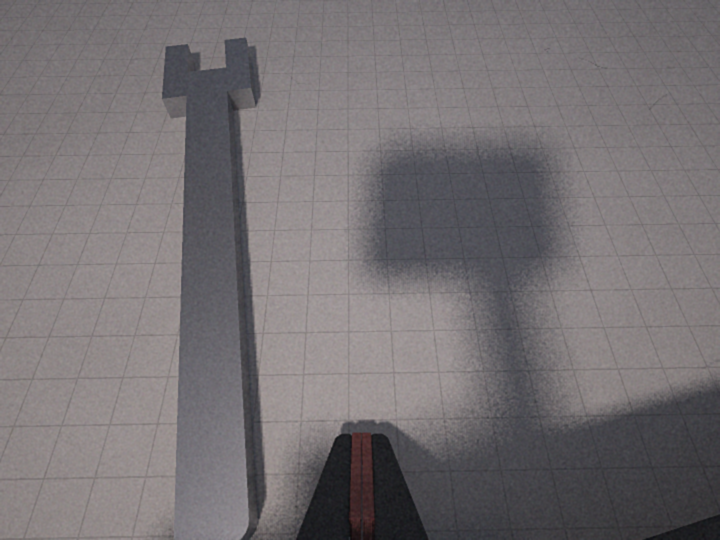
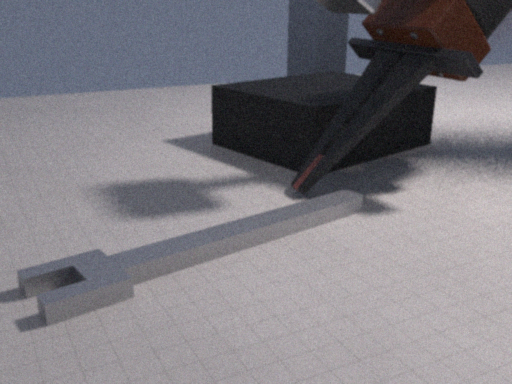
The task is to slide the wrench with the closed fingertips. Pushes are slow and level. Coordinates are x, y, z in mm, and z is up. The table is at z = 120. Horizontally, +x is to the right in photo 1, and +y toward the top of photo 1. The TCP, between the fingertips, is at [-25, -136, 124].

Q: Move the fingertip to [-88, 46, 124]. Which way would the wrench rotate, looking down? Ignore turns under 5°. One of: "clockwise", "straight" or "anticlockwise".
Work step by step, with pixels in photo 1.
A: The push goes from [361, 441] to [230, 42].
In photo 1, it goes mostly up.
The center of mass is at [212, 194].
The push's line passes right of the center of mass.
Pushing up, right of the center of mass, turns it counterclockwise.
Answer: anticlockwise

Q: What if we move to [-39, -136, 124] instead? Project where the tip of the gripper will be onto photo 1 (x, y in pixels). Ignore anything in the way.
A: [307, 441]

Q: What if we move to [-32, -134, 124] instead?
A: [335, 431]
